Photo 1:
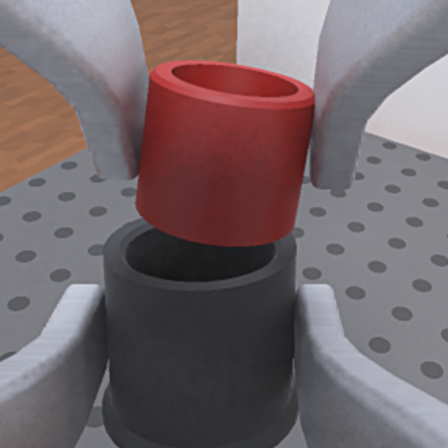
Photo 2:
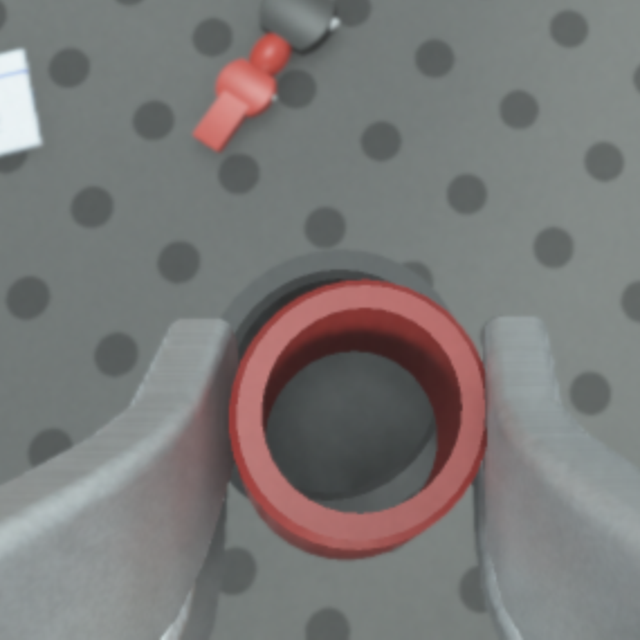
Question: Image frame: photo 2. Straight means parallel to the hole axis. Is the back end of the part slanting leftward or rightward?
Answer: It slants rightward.
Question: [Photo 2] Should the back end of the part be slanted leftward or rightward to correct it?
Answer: It should be slanted leftward.
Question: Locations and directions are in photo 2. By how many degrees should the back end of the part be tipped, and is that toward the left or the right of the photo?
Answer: 8°, toward the left.
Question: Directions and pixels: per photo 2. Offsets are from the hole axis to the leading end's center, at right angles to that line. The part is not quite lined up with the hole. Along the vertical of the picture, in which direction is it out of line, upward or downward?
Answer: Downward
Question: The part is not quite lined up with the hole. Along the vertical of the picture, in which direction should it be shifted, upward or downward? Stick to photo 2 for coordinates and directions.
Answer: Upward
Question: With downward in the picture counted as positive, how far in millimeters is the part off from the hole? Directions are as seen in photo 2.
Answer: +8.0 mm
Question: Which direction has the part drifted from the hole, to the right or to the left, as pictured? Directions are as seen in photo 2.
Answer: It has drifted to the right.
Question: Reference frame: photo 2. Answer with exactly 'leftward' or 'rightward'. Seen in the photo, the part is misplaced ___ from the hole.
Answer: rightward
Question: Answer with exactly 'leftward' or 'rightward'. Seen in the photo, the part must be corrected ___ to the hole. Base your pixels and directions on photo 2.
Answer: leftward
